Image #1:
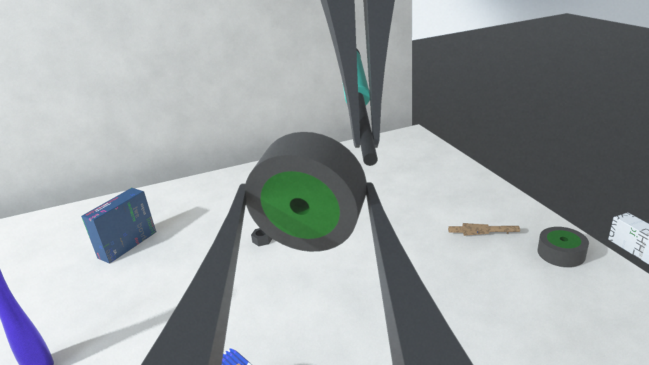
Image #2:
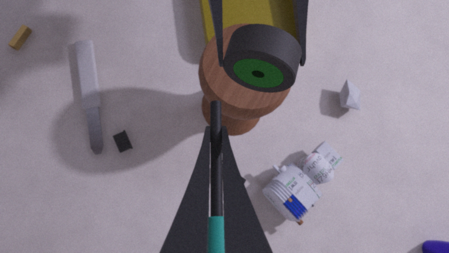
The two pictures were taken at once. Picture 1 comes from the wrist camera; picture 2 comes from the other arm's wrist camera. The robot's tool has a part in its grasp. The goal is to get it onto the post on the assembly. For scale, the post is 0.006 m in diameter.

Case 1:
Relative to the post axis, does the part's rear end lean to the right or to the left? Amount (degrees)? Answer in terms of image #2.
Right, 17 deg

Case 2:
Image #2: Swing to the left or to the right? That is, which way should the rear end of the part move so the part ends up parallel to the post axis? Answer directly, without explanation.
Left
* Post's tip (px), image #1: [370, 159]
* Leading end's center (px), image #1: [313, 179]
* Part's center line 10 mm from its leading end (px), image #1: [305, 194]
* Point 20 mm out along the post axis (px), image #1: [376, 187]
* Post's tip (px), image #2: [215, 102]
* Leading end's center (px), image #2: [258, 74]
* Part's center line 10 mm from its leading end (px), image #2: [262, 59]
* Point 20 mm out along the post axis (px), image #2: [215, 70]
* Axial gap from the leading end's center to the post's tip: 16.4 mm
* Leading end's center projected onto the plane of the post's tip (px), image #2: [259, 101]
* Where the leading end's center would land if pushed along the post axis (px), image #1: [312, 157]

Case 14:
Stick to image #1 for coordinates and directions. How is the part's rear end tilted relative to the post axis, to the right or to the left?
Left
